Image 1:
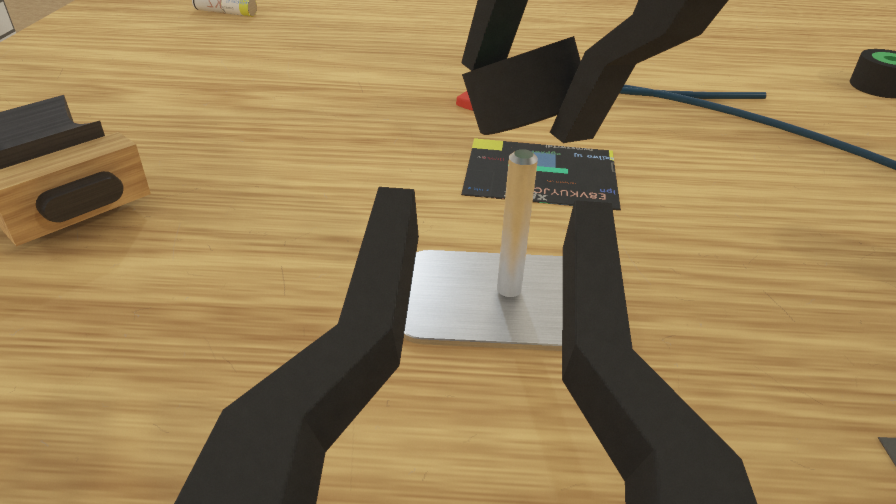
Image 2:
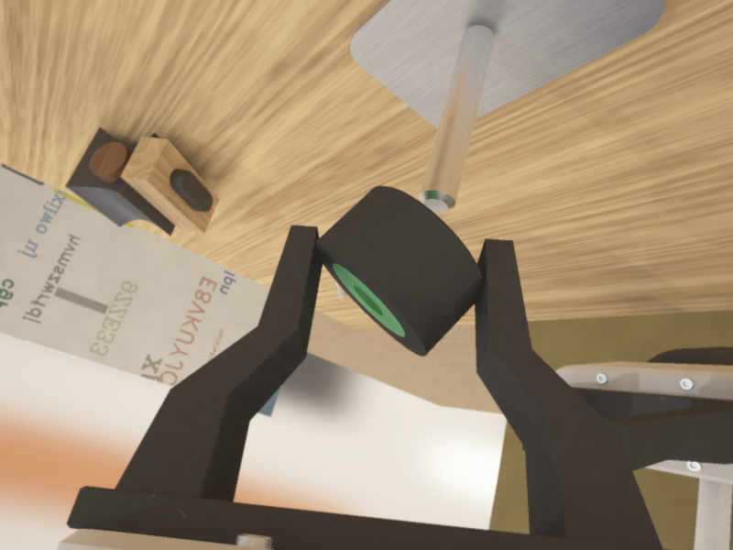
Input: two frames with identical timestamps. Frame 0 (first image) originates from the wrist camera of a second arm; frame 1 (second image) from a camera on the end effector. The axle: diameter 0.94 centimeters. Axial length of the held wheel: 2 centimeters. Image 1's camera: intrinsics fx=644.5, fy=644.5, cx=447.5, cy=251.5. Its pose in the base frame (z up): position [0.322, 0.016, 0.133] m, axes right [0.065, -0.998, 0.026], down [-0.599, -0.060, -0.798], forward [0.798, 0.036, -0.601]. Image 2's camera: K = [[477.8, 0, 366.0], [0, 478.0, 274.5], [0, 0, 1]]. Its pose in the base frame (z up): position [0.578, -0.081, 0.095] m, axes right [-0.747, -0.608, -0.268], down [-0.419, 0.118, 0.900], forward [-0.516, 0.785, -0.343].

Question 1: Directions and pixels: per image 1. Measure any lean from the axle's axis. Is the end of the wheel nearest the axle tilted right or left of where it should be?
right
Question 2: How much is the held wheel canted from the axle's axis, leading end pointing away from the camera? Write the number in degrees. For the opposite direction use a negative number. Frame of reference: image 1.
-19
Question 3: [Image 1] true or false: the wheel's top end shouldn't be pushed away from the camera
true
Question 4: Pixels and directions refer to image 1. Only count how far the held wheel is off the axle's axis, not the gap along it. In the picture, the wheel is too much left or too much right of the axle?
Too much right
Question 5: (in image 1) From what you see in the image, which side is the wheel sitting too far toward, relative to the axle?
The right
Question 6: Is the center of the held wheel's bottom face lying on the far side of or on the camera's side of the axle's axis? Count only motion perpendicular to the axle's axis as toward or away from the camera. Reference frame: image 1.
far side
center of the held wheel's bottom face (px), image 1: (534, 117)
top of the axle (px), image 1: (523, 153)
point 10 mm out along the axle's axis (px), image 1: (526, 125)
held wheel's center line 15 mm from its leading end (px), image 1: (521, 70)
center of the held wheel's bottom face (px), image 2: (426, 242)
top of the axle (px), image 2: (435, 205)
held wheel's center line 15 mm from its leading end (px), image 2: (382, 286)
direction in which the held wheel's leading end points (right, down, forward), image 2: [0.70, -0.69, 0.19]
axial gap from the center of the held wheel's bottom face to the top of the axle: 12 mm
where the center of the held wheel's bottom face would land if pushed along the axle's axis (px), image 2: (437, 199)
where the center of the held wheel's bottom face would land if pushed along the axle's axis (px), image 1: (531, 151)
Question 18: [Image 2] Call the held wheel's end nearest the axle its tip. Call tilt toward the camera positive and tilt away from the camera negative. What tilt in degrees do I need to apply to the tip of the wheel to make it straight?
-4°
